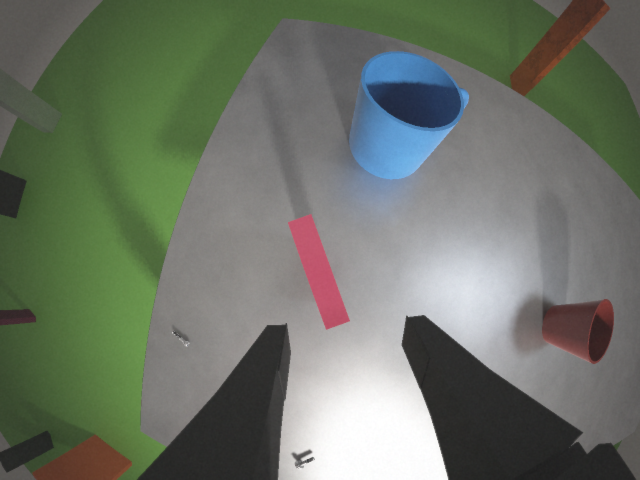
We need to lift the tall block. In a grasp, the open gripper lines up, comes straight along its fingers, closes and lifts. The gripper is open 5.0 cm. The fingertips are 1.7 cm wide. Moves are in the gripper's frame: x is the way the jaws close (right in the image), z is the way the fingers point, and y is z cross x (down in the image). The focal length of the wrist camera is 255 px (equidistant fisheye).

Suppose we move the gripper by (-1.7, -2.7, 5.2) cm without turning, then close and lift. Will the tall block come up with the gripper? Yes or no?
Yes

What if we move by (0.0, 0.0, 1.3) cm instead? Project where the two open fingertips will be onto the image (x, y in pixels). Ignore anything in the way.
(291, 320) and (395, 314)

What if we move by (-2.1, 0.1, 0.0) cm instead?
(242, 339) and (357, 336)

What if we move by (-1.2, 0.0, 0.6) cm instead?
(264, 330) and (374, 326)
